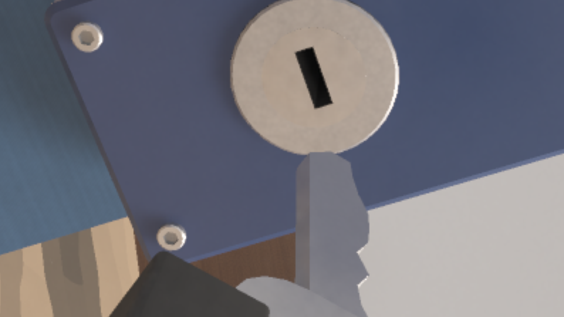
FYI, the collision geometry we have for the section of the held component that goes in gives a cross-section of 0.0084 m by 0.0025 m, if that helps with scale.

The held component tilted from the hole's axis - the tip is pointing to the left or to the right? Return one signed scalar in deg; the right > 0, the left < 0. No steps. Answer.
-4

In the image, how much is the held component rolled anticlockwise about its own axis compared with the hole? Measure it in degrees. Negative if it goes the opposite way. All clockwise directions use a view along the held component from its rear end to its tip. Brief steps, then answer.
Across its tip, its midline runs from (325, 159) to (343, 170)
Matched to the hole, that would run from (330, 155) to (338, 174)
So it's rolled about 36° anticlockwise
Final answer: 36

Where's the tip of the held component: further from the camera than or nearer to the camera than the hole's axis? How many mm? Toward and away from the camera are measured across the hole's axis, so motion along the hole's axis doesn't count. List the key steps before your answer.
Tip at (334, 165), hole at (313, 78)
Gap along the axis ≈ 36.1 mm
Pushed straight in, it lands at (343, 67)
Its miss has a component of 14.0 px nearer to the camera
Scale that way ≈ 6.99 px/mm
Offset = 14.0 / 6.99 = 2.0 mm
Final answer: 2.0 mm nearer

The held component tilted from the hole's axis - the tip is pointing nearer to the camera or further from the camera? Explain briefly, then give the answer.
If it were straight, the held component would be seen about 22° from end-on
It's seen about 31° from end-on
Its rear end leans 31 - 22 = 9° further from the camera, so its tip points nearer to the camera
Final answer: Nearer

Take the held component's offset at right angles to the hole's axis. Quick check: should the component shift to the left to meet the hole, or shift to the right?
It should shift to the left.

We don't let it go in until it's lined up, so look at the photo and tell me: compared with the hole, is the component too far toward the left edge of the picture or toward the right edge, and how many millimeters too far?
Toward the right edge, 3.8 mm

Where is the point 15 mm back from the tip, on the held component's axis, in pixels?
(337, 241)

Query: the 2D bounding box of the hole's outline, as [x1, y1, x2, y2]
[294, 46, 333, 109]

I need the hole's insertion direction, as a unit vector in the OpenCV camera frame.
[0.05, -0.40, 0.92]

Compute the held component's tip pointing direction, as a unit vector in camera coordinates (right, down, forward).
[-0.01, -0.54, 0.84]

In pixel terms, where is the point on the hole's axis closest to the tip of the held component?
(298, 177)

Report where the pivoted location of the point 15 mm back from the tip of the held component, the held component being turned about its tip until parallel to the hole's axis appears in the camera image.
(329, 220)
